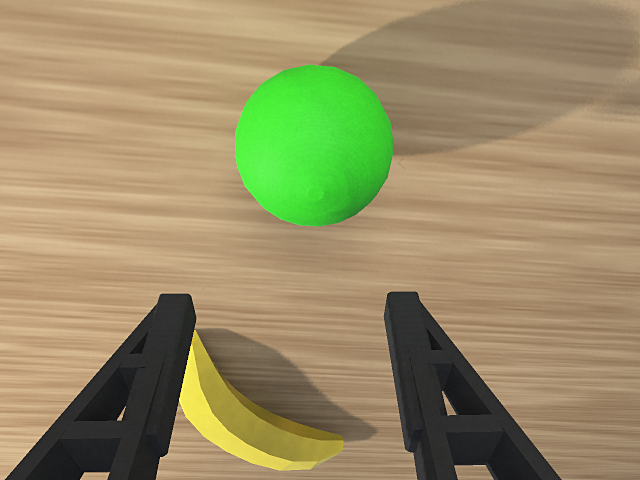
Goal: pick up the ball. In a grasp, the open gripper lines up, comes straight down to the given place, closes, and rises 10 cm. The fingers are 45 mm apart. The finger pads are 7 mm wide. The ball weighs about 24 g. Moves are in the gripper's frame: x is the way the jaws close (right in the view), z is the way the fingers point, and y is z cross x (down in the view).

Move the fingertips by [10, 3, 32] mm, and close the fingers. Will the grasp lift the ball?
No
